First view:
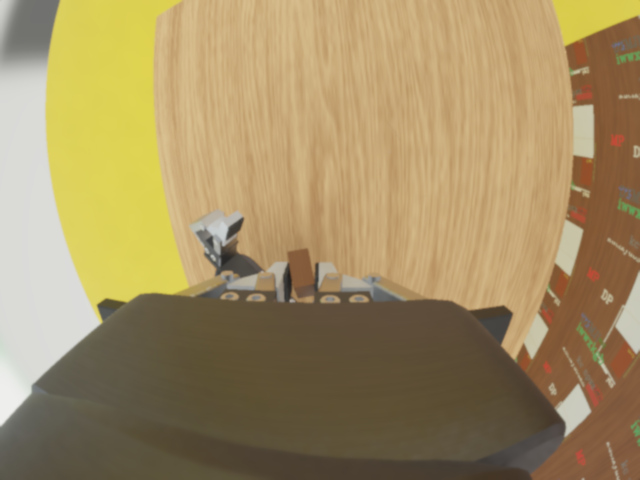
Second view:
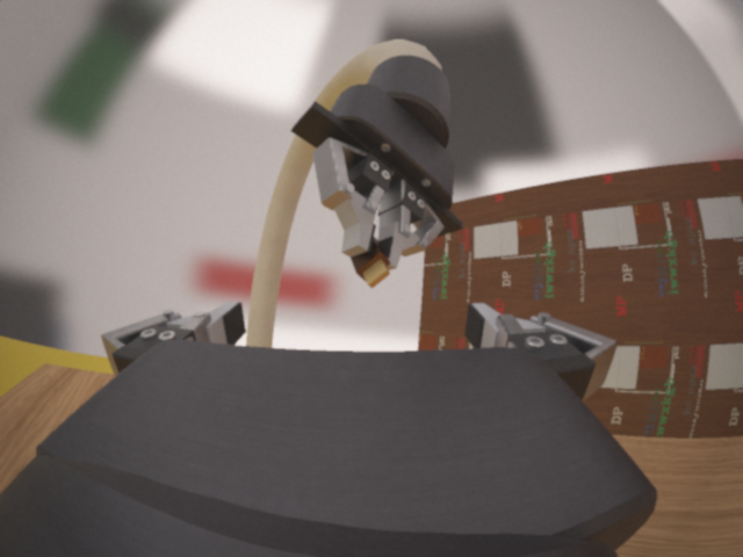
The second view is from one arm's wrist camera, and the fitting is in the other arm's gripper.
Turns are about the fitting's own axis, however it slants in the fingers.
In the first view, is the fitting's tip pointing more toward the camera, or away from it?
Away

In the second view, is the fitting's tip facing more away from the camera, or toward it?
Toward

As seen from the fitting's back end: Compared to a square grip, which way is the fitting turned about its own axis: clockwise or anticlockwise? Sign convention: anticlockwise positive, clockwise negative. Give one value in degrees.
12
